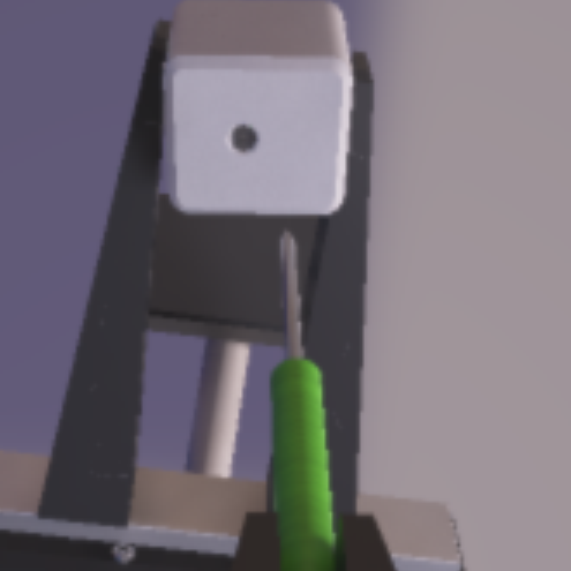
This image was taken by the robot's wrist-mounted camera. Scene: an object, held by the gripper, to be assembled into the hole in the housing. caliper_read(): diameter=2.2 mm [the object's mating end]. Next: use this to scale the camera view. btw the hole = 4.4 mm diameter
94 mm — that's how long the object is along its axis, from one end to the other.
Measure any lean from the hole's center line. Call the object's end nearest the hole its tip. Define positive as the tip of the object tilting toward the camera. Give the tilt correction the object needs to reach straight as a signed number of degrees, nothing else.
-2
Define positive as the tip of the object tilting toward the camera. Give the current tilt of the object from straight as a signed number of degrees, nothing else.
2
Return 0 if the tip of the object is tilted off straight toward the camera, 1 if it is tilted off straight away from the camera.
0
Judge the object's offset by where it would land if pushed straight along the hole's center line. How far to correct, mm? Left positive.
7 mm
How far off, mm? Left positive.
-7 mm
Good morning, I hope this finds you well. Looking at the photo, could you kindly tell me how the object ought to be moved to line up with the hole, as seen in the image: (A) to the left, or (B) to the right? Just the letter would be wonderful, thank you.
A
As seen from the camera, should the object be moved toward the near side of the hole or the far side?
near
